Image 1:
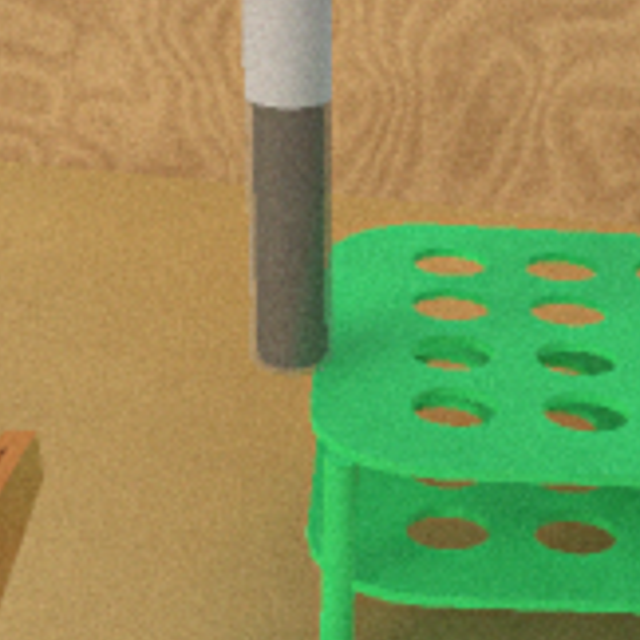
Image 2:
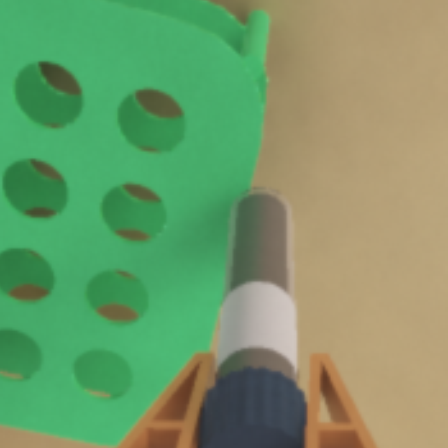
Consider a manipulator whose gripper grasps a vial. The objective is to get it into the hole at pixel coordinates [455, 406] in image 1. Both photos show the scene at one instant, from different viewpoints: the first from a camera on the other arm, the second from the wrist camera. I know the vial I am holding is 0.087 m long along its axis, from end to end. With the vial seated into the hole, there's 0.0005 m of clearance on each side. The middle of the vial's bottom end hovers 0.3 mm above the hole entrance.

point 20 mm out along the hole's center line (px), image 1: [462, 284]
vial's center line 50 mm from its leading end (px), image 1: [288, 50]
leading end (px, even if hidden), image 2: [261, 214]
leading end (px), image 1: [292, 361]
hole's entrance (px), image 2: [151, 122]
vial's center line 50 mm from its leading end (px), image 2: [257, 334]

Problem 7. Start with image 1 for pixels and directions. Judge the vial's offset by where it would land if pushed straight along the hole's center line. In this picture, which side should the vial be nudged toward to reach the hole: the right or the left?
It should be nudged toward the right.

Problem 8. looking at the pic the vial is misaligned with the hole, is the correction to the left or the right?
to the right

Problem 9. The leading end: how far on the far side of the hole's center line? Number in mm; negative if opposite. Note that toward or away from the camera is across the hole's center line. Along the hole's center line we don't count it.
13.5

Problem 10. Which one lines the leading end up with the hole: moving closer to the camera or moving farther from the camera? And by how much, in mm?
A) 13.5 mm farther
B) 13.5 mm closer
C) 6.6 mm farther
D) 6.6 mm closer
B
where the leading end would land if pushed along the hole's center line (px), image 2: [261, 213]
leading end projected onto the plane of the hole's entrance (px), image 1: [292, 363]
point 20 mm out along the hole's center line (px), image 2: [137, 158]

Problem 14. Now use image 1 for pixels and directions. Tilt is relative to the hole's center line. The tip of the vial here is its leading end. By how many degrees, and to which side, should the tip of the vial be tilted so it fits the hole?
2° to the left
